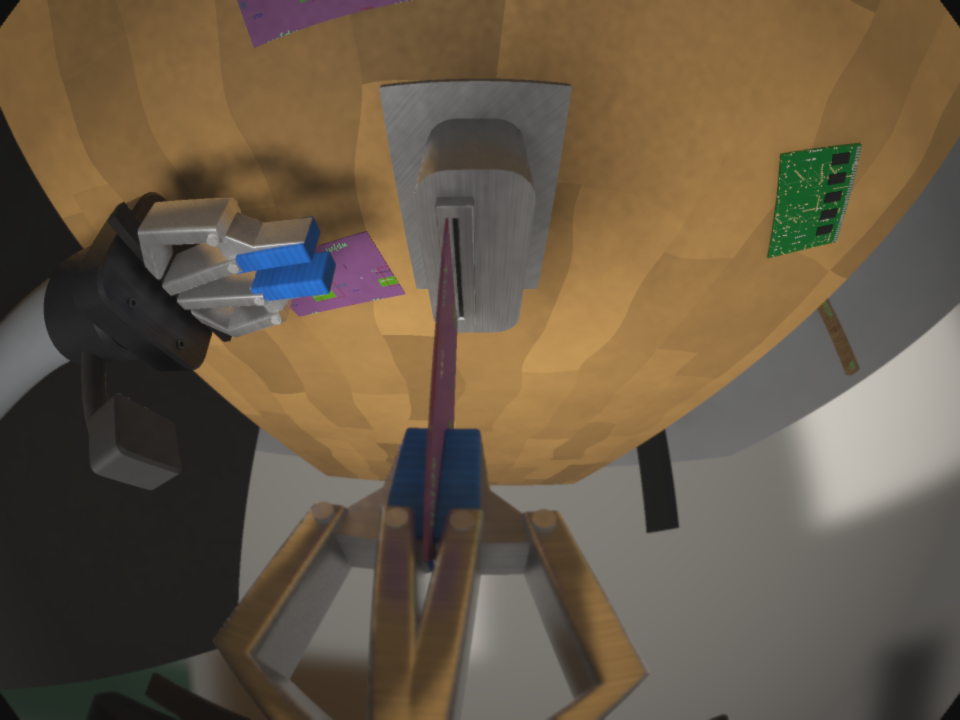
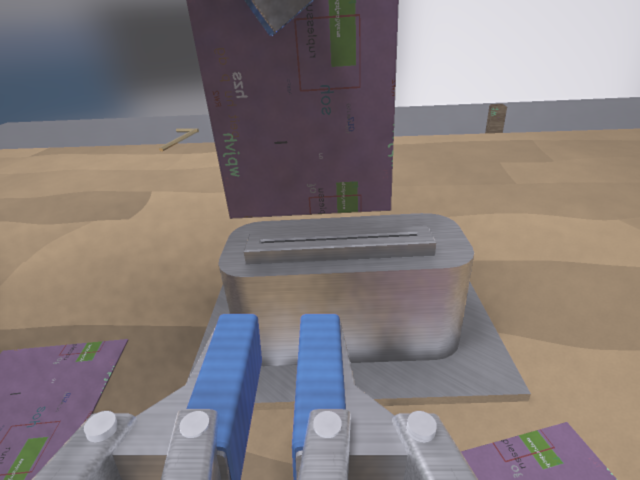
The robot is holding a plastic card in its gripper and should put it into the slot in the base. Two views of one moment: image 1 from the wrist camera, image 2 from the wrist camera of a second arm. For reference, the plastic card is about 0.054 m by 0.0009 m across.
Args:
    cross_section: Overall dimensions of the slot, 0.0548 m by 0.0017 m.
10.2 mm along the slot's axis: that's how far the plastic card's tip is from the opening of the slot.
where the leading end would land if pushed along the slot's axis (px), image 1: (453, 258)

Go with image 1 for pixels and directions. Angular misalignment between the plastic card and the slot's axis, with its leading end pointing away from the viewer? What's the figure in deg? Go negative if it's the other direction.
0
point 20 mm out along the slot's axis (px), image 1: (456, 319)
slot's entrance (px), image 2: (338, 237)
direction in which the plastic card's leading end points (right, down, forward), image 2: [0.06, 0.86, 0.51]
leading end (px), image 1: (452, 279)
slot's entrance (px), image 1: (458, 276)
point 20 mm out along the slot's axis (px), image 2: (336, 184)

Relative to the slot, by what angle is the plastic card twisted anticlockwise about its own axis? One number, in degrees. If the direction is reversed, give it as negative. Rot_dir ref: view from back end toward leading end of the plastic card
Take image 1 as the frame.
0
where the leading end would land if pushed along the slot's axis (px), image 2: (312, 240)
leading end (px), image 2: (309, 214)

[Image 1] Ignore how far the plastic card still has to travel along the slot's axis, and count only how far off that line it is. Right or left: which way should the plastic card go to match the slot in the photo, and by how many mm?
Right, 2 mm
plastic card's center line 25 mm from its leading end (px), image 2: (303, 140)

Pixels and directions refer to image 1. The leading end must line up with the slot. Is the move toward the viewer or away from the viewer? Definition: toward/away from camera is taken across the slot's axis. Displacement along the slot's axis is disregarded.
away

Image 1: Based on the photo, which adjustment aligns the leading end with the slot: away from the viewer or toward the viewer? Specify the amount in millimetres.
9 mm away
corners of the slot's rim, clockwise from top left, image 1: (452, 220), (457, 220), (463, 317), (459, 317)
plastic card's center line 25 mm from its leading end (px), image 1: (448, 342)
